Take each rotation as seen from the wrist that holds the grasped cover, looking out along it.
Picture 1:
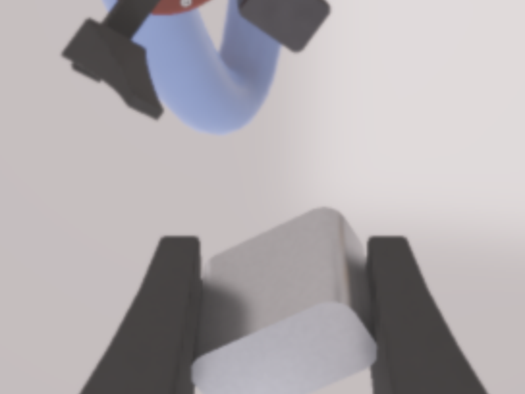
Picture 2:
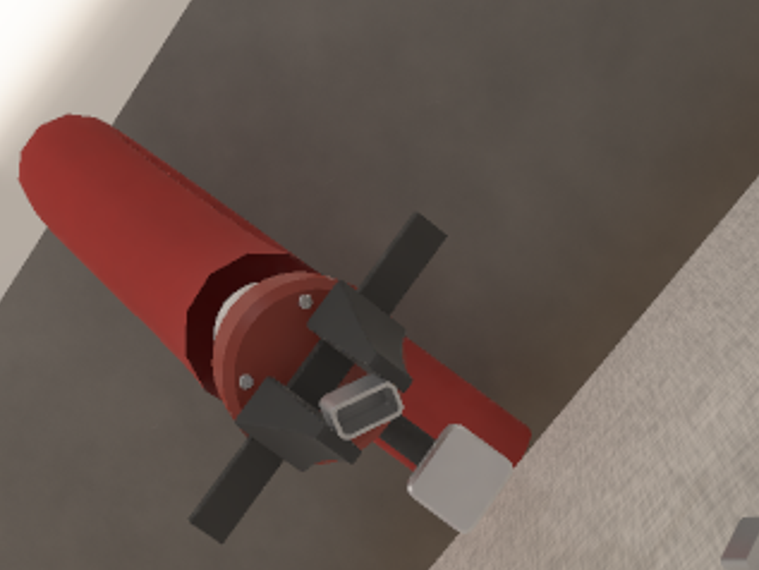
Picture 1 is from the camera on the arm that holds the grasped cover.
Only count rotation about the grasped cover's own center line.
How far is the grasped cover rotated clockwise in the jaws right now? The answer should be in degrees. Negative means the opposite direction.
-29.7
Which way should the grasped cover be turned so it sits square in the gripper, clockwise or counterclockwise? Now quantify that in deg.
29.7° clockwise
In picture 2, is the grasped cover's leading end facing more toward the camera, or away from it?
Toward
